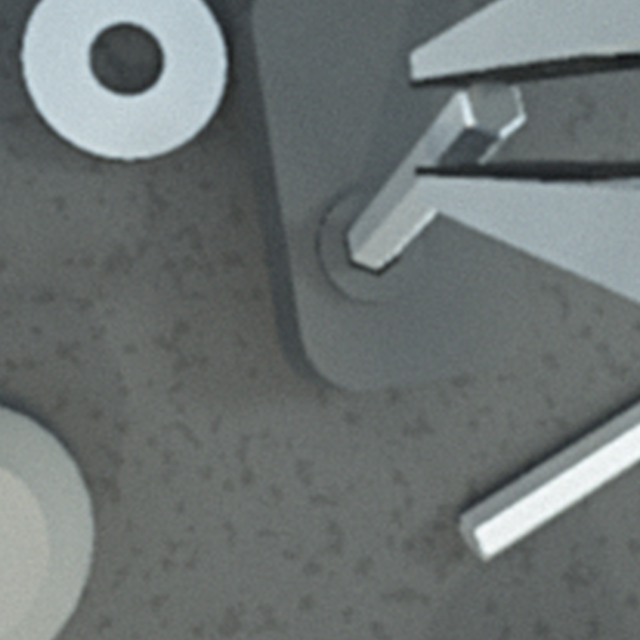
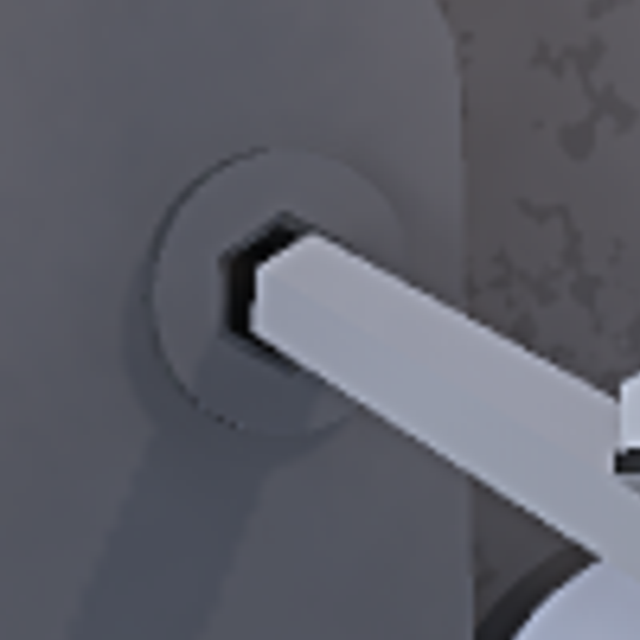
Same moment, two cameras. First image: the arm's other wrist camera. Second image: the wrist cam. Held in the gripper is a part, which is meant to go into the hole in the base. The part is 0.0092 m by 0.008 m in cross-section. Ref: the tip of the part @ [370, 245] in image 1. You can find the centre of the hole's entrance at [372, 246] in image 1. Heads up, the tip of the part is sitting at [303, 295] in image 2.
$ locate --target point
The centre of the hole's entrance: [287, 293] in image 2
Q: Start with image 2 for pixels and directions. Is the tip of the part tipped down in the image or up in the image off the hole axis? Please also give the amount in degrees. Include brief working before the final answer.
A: Tip at [303, 295]
30 mm back along its center line: [523, 427]
If it were straight, that would be at [503, 323]
The difference has a component of 100.4 px down in the image
At about 16.74 px/mm, that's 100.4 / 16.74 = 6.0 mm
Its rear end leans asin(6.0 / 30) = 12° that way, so its tip points up in the image
Answer: Up, 12°

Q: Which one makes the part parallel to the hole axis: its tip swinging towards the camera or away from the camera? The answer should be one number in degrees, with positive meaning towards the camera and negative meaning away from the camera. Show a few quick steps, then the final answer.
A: Tip at [303, 295]
30 mm back along its center line: [523, 427]
If it were straight, that would be at [503, 323]
The difference has a component of 40.9 px away from the camera
At about 14.75 px/mm, that's 40.9 / 14.75 = 2.8 mm
Its rear end leans asin(2.8 / 30) = 5° that way, so its tip points towards the camera
Answer: -5
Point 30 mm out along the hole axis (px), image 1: [442, 227]
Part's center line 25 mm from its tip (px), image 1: [411, 197]
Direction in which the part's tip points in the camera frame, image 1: [-0.17, 0.40, 0.90]
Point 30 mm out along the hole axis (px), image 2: [484, 321]
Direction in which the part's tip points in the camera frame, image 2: [-0.43, -0.35, 0.83]
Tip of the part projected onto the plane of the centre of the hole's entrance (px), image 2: [297, 294]
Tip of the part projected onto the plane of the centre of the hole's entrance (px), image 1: [368, 246]

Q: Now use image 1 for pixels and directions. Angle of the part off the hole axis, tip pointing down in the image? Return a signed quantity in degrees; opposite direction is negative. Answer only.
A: 13

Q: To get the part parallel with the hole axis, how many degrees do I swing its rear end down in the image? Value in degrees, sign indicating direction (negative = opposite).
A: 13
